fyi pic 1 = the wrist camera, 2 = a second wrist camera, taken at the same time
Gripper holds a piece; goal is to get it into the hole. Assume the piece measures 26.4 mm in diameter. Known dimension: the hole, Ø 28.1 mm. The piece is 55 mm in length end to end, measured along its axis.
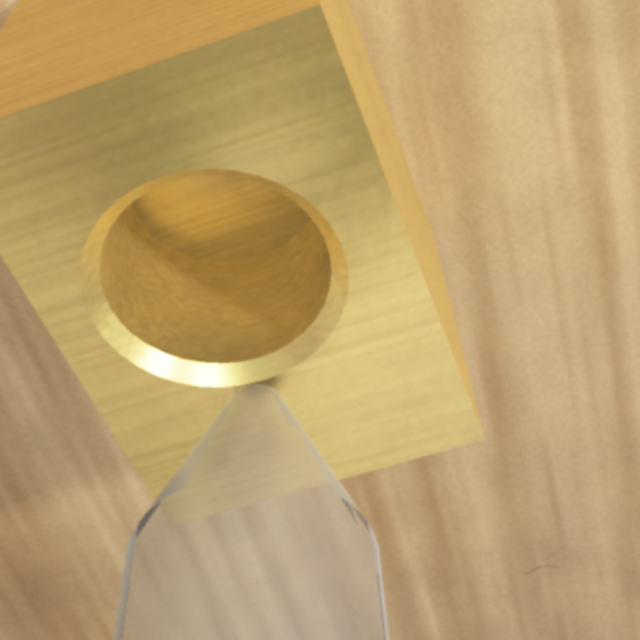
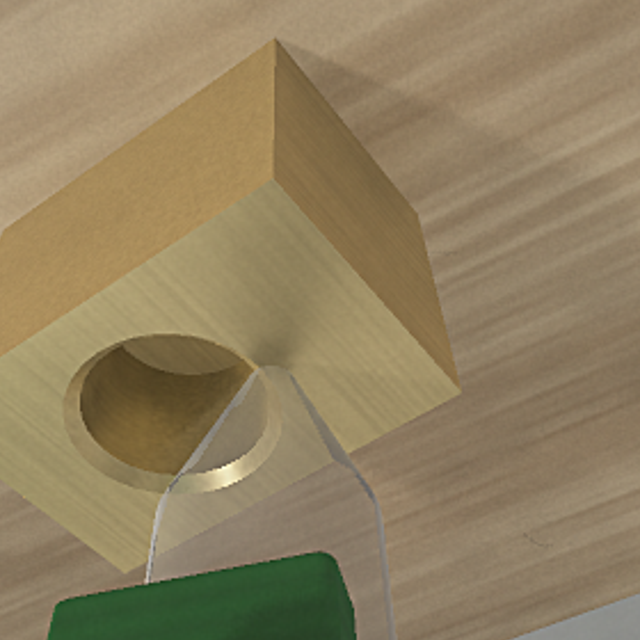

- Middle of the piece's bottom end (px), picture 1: (256, 403)
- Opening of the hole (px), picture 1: (215, 284)
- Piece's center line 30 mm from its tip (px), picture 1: (252, 617)
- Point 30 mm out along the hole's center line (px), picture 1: (199, 479)
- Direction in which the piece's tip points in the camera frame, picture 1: [-0.02, -0.48, 0.88]
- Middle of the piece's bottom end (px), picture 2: (271, 383)
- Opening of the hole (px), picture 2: (173, 418)
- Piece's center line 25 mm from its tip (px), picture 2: (268, 537)
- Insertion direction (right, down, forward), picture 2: [-0.02, -0.49, 0.87]
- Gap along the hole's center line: 0.0027 m
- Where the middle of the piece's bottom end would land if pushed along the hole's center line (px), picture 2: (271, 370)
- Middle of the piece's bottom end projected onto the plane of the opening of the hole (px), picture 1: (256, 388)
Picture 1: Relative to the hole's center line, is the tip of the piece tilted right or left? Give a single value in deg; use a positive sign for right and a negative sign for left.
0.0
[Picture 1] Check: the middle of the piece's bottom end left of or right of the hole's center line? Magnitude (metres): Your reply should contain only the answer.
Right, 0.0057 m
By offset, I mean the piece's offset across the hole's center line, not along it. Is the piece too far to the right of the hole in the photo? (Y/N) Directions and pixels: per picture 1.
Y
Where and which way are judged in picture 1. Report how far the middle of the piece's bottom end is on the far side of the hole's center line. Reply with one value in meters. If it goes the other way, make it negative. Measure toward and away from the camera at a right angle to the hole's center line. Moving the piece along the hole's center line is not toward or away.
+0.0162
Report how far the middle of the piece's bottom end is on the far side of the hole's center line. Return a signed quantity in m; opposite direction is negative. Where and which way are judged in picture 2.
-0.0105
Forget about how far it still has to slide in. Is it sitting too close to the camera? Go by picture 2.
Yes
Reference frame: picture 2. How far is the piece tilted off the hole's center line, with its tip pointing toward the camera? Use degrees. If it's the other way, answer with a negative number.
+0.1
